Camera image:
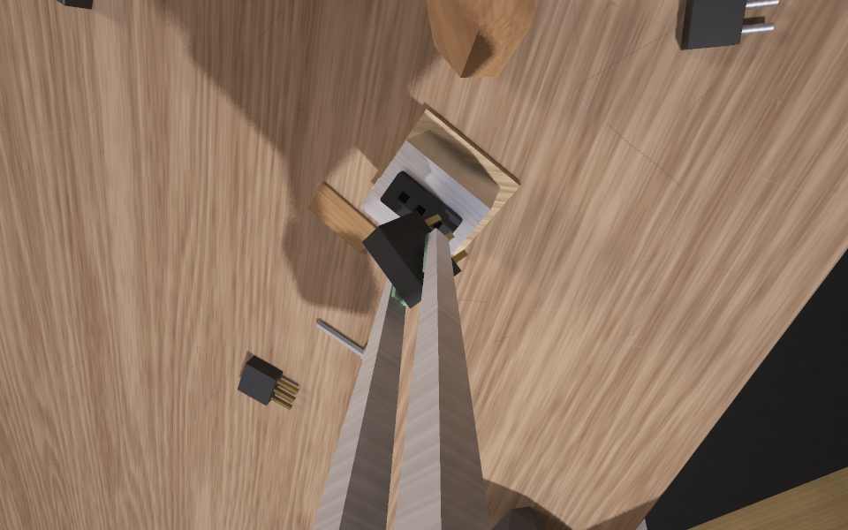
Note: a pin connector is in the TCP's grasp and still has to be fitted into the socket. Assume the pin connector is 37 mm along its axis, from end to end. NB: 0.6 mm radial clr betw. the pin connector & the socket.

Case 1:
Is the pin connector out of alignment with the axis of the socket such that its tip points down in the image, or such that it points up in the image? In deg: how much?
2° down
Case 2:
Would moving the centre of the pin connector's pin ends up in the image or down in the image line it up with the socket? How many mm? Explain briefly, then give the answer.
Tip at [450, 236], socket at [420, 211]
Gap along the axis ≈ 9.4 mm
Pushed straight in, it lands at [455, 228]
Its miss has a component of 14.2 px down in the image
Scale that way ≈ 2.49 px/mm
Offset = 14.2 / 2.49 = 5.7 mm
Answer: 5.7 mm up
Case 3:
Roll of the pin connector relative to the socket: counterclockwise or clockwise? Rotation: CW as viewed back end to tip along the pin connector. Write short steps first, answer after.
Across its tip, its midline runs from [435, 215] to [465, 256]
Matched to the socket, that would run from [433, 218] to [468, 253]
So it's rolled about 10° clockwise
Answer: clockwise
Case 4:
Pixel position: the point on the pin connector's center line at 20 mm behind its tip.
[423, 251]
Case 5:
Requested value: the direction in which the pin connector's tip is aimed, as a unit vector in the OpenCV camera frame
[0.50, -0.30, 0.81]
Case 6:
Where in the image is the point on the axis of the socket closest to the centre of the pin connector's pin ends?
[413, 218]
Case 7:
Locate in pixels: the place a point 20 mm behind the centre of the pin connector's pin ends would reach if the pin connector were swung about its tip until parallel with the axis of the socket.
[438, 256]
